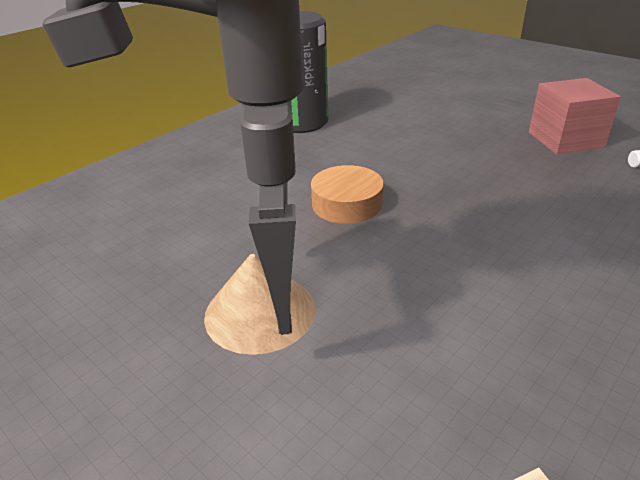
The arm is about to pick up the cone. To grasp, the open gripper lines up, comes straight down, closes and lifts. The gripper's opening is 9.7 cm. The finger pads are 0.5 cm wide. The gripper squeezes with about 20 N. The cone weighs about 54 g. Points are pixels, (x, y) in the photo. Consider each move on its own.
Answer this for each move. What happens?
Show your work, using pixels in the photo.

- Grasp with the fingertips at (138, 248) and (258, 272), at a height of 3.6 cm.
Way in: a finger hits the cone at (255, 256).
Answer: A finger hits the cone on the way in.

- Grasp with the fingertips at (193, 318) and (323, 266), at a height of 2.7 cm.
Way in: clear.
The fingers overlap it by 1.8 cm from their tips.
They meet a corner or a slope.
That's too steep for friction to hold.
Answer: It slips out of the fingers as they lift.
